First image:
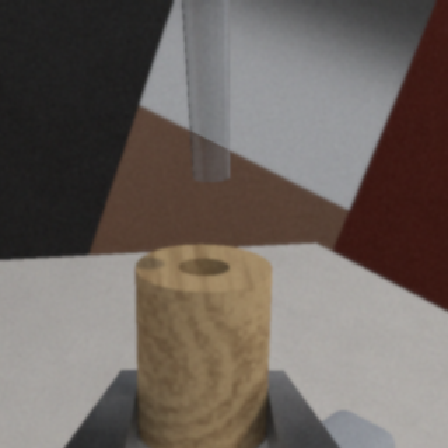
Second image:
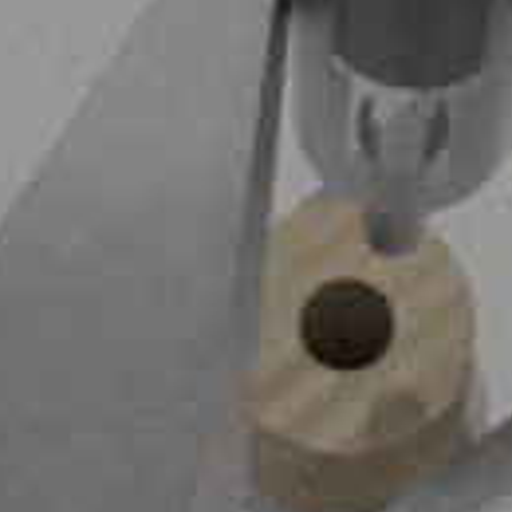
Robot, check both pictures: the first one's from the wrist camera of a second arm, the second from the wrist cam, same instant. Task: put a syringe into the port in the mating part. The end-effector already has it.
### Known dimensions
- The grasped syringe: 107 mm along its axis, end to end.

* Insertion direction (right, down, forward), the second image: [-0.05, 0.38, 0.92]
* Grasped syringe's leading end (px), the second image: [393, 224]

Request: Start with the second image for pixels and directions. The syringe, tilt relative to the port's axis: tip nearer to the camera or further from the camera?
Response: Further

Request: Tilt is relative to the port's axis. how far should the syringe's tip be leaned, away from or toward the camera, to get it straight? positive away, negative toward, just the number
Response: -2°

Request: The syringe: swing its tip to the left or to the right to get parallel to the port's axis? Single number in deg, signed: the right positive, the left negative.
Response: 1
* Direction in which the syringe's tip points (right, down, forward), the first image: [0.02, 0.90, 0.43]
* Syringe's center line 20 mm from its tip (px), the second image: [403, 121]
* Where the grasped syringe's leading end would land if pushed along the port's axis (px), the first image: [209, 278]
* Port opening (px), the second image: [347, 324]

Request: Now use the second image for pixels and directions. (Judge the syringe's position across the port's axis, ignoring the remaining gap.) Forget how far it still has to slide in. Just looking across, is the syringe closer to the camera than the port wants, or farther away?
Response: farther away

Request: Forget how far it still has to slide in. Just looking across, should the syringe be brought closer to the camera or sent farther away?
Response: closer
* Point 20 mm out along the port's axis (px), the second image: [344, 223]
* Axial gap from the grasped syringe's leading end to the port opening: 11.2 mm
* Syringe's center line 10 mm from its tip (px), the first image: [208, 78]
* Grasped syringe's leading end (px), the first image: [211, 177]
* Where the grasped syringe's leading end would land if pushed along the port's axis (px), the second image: [391, 281]
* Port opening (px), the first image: [204, 267]

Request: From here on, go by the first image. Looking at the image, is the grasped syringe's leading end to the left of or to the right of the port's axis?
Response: Right
